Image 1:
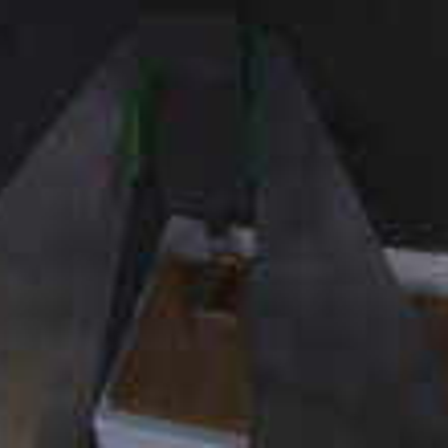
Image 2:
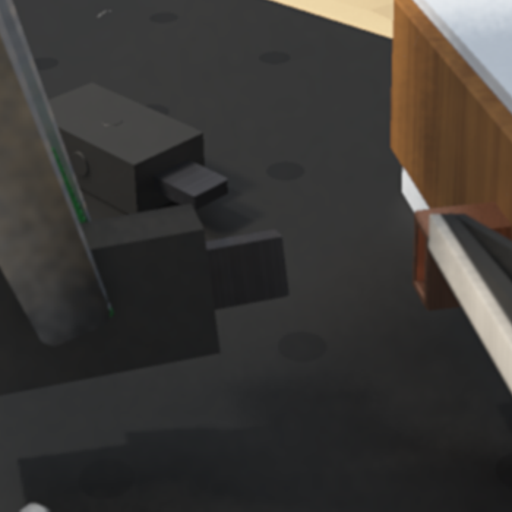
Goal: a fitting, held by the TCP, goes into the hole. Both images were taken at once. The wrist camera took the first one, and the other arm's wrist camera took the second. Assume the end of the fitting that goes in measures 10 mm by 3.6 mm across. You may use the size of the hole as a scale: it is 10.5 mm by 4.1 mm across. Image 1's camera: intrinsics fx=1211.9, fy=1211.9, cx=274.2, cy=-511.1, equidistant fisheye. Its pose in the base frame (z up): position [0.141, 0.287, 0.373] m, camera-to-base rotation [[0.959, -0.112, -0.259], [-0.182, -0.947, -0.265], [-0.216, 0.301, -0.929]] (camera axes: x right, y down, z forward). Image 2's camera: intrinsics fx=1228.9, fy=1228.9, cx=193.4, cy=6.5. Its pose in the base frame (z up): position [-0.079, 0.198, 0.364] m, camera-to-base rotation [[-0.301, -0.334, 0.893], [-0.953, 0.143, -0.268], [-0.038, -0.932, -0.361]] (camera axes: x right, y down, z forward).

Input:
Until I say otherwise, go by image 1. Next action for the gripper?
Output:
Tilt the fitting's back end 4 deg nearer to the camera, pivoting on its leading end. Twist it 12 deg clockwise, as seen from its back end. Shift the fitting 2 mm further from the camera. Then slide it straight in.

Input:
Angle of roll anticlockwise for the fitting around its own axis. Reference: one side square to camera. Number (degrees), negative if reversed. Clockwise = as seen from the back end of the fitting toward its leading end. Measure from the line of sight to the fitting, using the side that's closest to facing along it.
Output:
-7

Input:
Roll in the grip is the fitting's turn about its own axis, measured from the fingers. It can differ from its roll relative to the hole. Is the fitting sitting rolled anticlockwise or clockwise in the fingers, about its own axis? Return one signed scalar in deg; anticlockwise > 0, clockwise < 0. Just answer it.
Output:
0

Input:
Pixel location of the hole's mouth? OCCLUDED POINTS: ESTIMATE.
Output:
(225, 283)

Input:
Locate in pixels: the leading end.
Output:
(220, 217)

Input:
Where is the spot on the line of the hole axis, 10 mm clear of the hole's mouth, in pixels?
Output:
(222, 250)

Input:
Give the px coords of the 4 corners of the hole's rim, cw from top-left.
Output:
(221, 258), (244, 262), (229, 309), (205, 304)

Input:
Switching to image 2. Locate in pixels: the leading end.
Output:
(283, 262)

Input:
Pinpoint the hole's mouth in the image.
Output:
(419, 260)

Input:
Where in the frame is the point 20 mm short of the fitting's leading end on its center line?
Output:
(159, 285)

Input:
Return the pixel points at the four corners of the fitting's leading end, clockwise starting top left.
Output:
(277, 230), (282, 237), (289, 294), (284, 286)

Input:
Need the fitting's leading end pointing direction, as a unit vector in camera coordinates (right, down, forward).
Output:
[0.98, -0.15, 0.13]

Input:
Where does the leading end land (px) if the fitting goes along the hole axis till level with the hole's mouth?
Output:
(418, 247)

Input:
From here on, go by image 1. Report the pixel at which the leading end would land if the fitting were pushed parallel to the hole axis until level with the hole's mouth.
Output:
(226, 293)

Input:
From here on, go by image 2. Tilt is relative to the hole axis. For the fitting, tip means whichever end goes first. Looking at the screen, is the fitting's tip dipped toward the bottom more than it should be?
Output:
No

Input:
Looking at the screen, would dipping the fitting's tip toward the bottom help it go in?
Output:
Yes

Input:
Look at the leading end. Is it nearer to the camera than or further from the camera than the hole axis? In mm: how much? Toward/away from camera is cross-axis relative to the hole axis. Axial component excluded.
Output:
1 mm nearer

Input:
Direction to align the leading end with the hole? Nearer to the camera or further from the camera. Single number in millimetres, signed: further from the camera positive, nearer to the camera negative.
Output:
1
